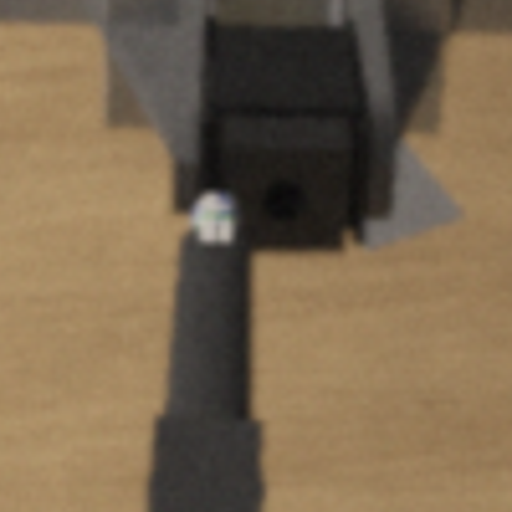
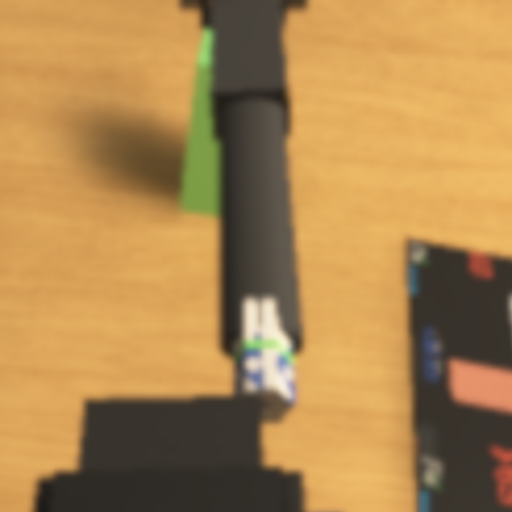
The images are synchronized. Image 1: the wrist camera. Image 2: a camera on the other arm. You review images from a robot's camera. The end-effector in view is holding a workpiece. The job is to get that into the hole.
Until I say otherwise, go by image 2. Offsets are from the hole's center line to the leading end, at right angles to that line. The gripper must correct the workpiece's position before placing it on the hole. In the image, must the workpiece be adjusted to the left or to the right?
To the left
